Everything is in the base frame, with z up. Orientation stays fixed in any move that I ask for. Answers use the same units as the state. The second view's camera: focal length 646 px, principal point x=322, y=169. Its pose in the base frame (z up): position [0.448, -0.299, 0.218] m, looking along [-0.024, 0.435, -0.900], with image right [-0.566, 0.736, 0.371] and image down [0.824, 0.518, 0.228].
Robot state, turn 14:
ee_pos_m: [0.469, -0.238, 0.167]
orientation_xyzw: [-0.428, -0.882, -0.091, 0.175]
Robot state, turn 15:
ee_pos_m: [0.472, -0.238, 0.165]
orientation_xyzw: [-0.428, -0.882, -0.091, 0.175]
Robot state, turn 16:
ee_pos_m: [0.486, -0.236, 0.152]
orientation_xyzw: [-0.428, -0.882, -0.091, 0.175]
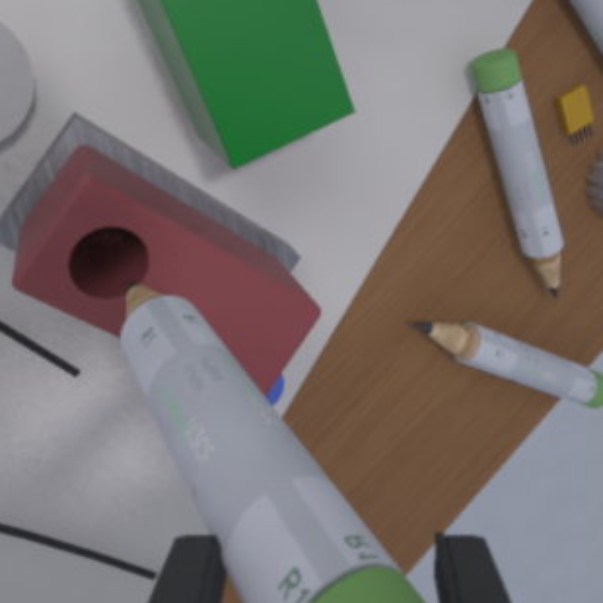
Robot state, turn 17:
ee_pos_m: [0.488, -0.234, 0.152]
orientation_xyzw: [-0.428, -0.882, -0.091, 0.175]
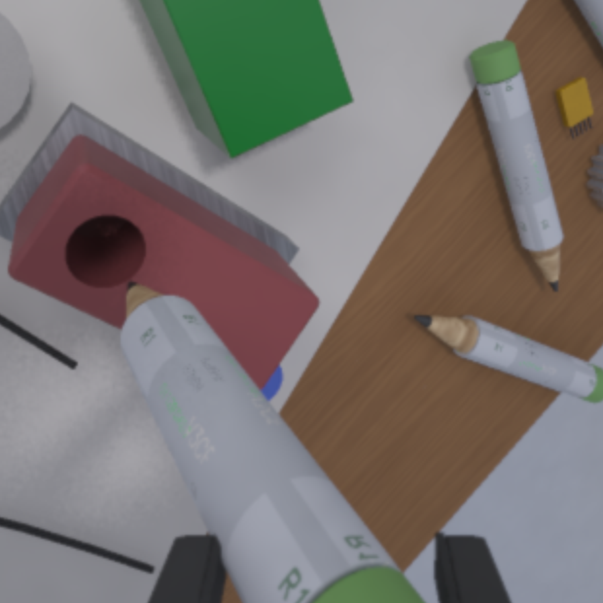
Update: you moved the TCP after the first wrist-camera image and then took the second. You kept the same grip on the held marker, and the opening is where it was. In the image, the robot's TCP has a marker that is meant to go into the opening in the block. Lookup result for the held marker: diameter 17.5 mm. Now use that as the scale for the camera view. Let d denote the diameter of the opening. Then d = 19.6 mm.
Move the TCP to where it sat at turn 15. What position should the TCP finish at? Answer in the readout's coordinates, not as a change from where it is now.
[0.472, -0.238, 0.165]

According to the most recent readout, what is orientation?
[-0.428, -0.882, -0.091, 0.175]

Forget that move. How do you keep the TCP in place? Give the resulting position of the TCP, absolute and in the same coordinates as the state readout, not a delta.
[0.488, -0.234, 0.152]
